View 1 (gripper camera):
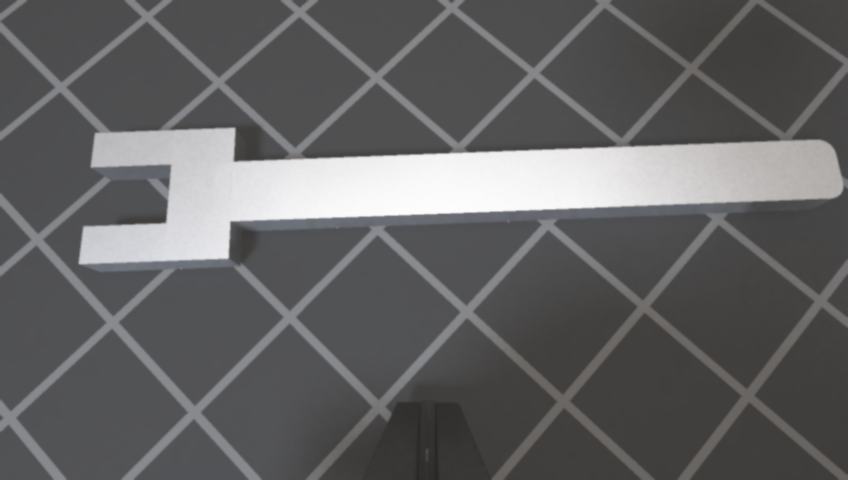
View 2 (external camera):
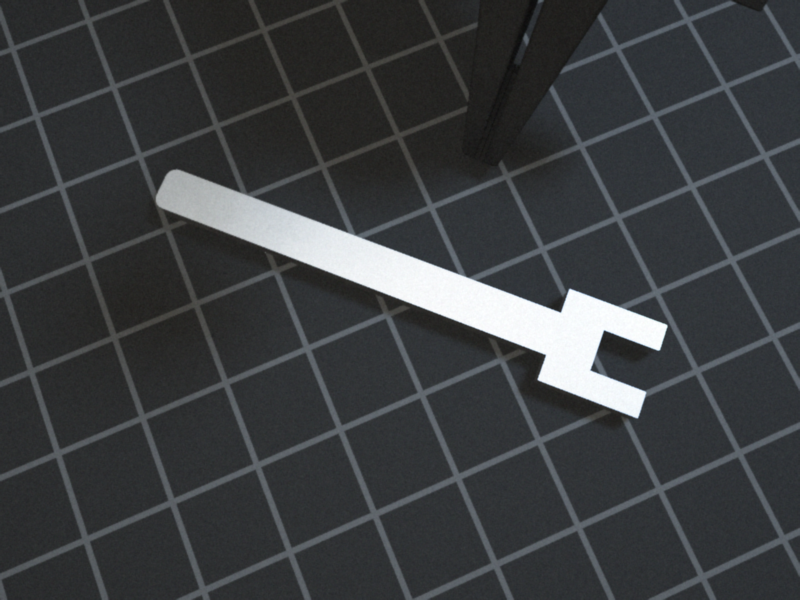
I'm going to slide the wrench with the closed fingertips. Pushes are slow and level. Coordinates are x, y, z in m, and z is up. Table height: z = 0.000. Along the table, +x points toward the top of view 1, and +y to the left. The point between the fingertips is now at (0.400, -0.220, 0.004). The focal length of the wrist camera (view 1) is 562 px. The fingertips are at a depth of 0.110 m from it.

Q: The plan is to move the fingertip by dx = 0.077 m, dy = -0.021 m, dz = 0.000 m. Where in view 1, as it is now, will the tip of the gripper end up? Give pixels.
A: (516, 64)

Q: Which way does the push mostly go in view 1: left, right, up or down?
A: up

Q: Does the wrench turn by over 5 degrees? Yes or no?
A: Yes
